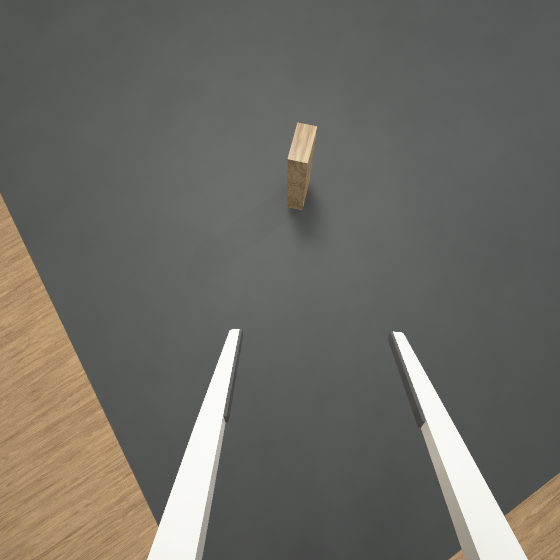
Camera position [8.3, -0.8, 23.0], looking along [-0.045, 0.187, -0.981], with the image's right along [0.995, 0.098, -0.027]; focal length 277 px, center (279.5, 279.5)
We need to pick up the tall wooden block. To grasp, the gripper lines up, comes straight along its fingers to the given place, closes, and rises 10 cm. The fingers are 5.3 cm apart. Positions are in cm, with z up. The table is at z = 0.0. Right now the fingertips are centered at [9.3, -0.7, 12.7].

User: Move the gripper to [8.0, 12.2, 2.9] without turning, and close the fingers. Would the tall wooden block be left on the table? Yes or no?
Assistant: No

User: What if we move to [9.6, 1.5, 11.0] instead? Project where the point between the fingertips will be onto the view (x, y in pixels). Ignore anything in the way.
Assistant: [320, 282]

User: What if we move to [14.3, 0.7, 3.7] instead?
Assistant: [376, 318]

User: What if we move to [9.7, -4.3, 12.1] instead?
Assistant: [318, 433]

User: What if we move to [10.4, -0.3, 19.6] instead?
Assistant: [466, 307]
